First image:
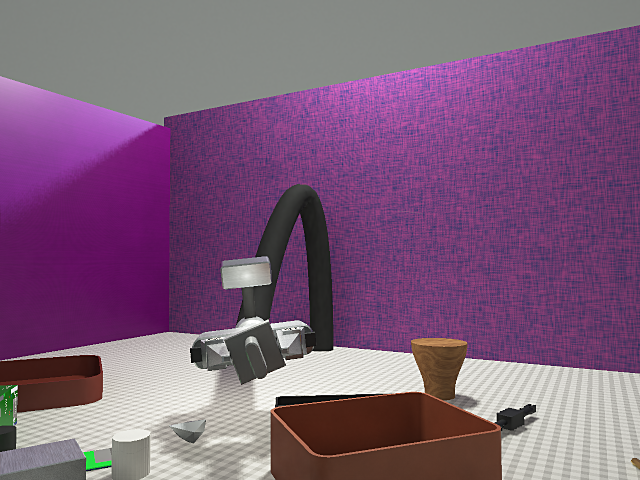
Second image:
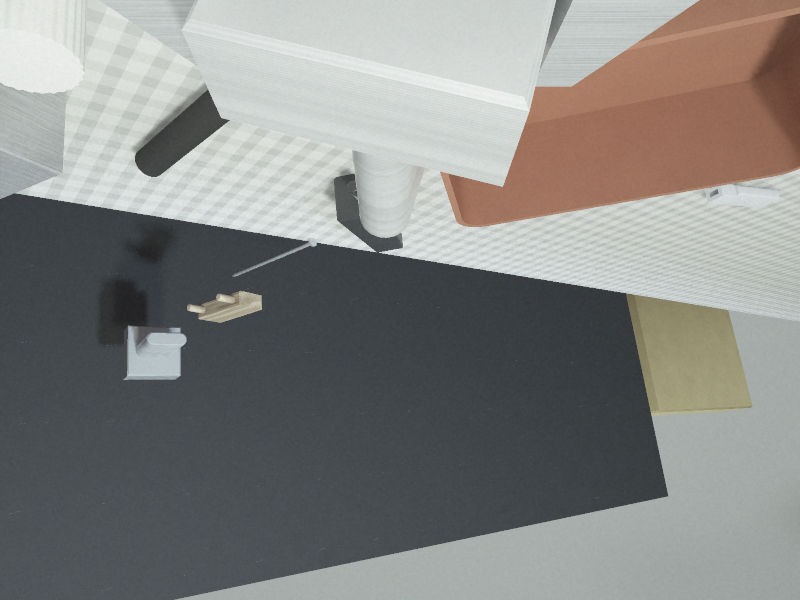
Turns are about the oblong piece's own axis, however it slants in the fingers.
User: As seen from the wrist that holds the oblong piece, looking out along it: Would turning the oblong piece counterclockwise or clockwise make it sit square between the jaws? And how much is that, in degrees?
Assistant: Counterclockwise, 15 deg
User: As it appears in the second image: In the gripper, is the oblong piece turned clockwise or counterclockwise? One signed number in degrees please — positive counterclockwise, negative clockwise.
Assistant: -15
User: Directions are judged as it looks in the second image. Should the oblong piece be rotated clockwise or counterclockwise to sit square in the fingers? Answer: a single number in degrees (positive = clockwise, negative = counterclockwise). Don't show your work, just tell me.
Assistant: -15
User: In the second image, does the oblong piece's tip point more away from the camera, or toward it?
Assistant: Away
